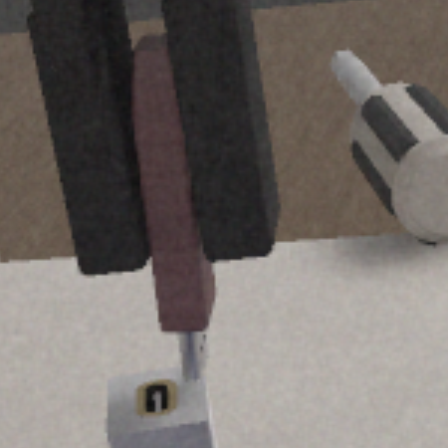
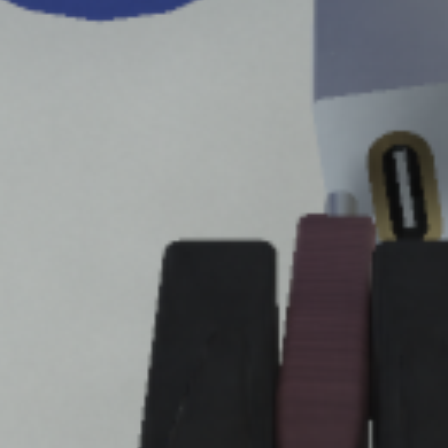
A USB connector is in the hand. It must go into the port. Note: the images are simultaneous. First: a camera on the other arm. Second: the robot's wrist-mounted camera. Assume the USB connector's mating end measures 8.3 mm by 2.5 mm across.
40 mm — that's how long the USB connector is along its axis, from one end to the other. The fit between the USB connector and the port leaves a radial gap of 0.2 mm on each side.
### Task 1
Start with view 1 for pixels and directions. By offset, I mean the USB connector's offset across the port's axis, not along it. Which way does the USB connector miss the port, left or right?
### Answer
right
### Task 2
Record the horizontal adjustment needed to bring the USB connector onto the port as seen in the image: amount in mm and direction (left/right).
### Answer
5.3 mm left
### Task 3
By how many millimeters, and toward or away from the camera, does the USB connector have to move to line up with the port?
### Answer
1.5 mm toward the camera.
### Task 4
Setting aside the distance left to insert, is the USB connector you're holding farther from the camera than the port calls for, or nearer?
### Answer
Farther
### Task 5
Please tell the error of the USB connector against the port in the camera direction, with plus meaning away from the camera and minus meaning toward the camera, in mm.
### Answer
+1.5 mm
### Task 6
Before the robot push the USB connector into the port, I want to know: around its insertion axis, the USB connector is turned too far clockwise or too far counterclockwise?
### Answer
Too far clockwise
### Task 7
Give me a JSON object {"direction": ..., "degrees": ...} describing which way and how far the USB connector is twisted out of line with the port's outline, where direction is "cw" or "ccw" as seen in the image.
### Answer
{"direction": "cw", "degrees": 8.1}
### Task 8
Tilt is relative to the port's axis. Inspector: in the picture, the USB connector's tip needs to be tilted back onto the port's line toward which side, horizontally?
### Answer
Right
